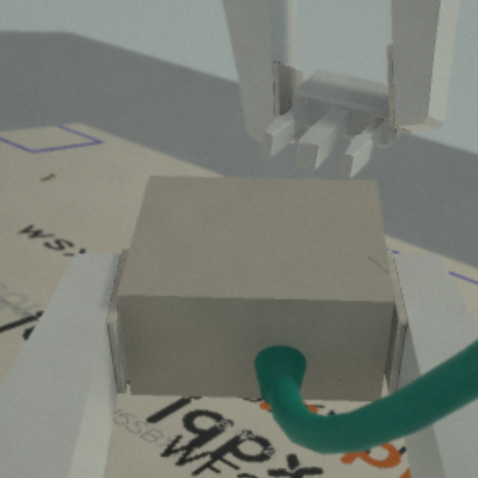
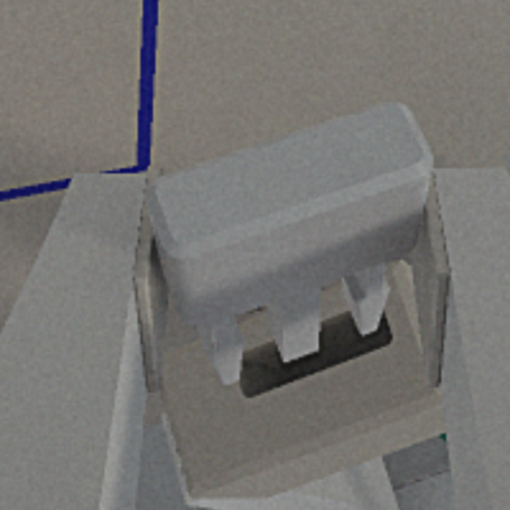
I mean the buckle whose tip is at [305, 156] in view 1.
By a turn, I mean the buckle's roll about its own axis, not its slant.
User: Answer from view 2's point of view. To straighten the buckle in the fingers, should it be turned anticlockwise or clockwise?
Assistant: clockwise
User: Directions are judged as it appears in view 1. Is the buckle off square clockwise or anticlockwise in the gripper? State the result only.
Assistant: clockwise
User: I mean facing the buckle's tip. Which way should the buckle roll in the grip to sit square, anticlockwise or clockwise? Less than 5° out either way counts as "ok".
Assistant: anticlockwise
